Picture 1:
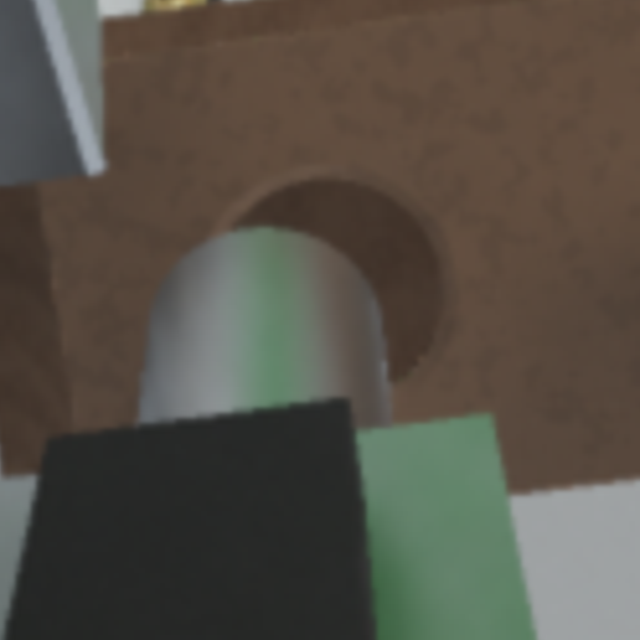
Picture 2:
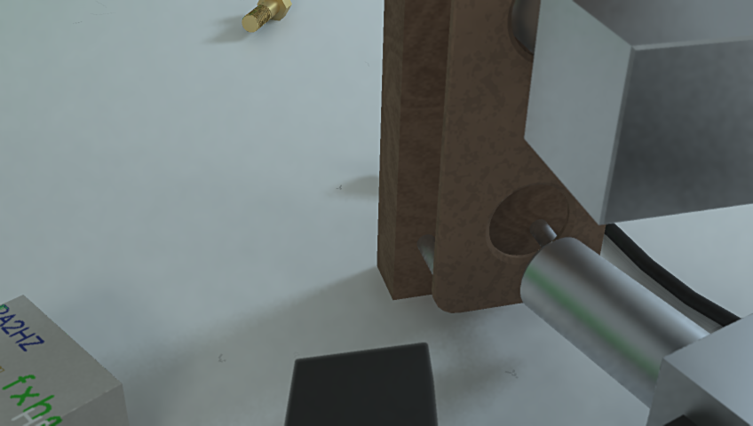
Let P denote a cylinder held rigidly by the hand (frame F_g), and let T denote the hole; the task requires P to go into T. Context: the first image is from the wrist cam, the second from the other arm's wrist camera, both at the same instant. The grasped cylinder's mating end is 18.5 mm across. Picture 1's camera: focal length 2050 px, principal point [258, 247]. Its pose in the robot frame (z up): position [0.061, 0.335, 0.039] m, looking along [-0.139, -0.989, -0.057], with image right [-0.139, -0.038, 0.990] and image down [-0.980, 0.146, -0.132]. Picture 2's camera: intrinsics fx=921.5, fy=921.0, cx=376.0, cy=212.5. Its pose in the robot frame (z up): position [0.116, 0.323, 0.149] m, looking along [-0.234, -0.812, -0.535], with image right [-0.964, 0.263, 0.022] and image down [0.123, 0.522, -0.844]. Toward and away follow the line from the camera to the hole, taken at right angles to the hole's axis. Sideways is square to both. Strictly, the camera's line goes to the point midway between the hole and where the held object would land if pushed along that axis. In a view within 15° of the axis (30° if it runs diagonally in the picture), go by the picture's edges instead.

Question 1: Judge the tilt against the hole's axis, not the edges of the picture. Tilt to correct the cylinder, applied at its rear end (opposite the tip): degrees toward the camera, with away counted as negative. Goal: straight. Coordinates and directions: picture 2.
10.2°
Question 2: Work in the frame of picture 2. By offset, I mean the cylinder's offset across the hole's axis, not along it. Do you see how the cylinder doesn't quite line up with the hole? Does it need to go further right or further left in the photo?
It needs to go further right.
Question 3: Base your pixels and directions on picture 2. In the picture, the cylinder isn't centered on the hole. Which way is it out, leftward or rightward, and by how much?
Leftward, 3 mm
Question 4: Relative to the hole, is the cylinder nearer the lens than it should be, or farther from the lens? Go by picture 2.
Farther
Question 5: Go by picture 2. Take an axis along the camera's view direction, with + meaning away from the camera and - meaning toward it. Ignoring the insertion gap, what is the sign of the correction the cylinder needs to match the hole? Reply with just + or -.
-
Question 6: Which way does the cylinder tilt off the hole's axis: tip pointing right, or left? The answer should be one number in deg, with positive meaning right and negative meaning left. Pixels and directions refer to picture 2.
-13.6
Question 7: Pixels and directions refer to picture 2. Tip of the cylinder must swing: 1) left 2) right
2
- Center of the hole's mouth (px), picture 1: [326, 295]
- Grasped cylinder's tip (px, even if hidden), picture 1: [264, 322]
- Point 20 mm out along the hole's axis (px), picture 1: [325, 340]
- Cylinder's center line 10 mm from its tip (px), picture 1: [265, 383]
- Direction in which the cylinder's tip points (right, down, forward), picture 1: [0.00, -0.43, 0.91]
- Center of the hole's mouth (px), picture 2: [531, 224]
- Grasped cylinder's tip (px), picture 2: [547, 269]
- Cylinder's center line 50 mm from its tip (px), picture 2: [727, 407]
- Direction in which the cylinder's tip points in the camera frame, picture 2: [-0.53, -0.47, 0.71]
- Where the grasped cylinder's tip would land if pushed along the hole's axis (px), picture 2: [527, 242]
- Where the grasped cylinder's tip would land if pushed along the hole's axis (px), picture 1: [269, 299]
